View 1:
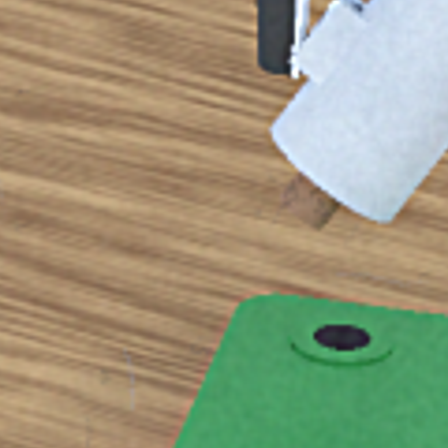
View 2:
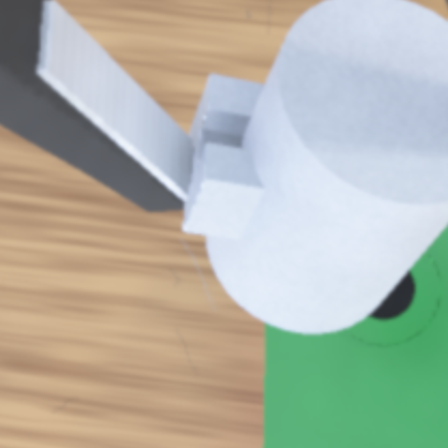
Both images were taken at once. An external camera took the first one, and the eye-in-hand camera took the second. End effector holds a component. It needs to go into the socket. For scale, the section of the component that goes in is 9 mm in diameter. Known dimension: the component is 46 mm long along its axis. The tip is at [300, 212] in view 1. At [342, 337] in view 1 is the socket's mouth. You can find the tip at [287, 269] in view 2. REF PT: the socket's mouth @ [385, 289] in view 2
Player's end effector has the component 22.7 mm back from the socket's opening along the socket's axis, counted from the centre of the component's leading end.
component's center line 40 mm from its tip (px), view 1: [446, 26]
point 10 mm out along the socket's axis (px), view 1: [345, 283]
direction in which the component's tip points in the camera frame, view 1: [-0.60, 0.78, 0.17]
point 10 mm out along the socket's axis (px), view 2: [368, 275]
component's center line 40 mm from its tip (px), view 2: [379, 125]
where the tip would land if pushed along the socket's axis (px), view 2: [334, 301]
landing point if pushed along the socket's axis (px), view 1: [293, 335]

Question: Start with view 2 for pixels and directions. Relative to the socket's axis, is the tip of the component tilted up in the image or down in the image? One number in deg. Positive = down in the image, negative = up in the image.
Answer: 12

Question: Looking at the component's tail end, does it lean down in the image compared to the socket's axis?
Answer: no

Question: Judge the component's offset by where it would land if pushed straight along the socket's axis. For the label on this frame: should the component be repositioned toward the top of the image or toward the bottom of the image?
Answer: Top

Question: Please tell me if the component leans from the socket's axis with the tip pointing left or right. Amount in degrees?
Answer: left, 32°

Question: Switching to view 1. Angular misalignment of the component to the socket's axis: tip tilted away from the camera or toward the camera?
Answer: toward

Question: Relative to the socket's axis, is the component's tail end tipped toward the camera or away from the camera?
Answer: away
